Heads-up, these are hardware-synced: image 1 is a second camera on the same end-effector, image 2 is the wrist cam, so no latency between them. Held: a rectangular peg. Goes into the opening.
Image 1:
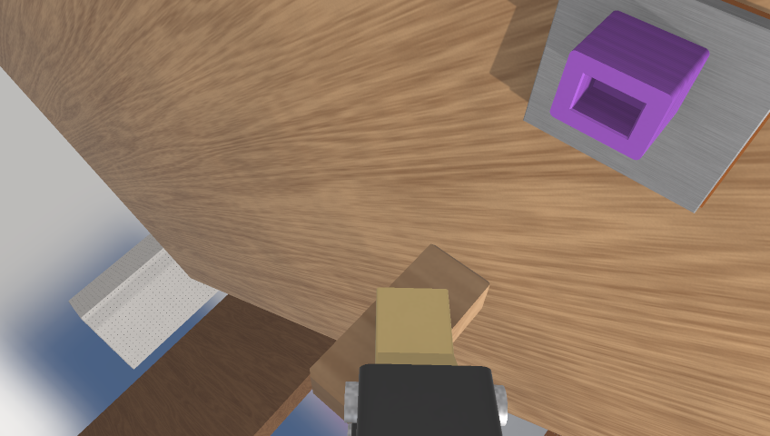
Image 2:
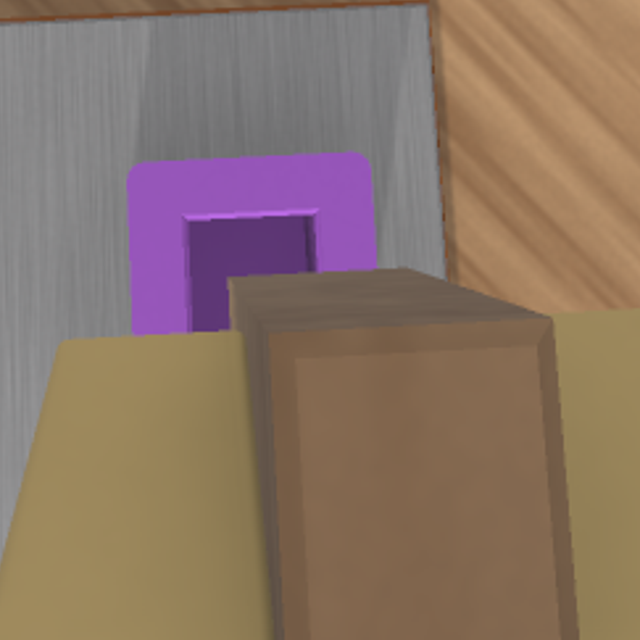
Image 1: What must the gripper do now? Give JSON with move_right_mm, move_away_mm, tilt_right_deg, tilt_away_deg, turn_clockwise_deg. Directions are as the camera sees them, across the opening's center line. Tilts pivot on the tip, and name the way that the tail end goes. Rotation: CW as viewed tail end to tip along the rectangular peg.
{"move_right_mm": -0.5, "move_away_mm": 0.1, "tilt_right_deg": 0, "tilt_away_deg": 0, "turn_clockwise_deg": 0}
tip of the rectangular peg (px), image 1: (458, 273)
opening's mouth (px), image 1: (605, 106)
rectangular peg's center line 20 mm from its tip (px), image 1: (388, 352)
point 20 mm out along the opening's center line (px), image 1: (562, 155)
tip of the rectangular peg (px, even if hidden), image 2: (324, 410)
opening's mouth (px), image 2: (256, 309)
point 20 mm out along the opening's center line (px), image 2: (272, 330)
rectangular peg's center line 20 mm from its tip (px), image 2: (377, 483)
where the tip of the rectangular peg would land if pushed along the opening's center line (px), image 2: (256, 316)
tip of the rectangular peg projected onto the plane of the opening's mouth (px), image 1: (607, 107)
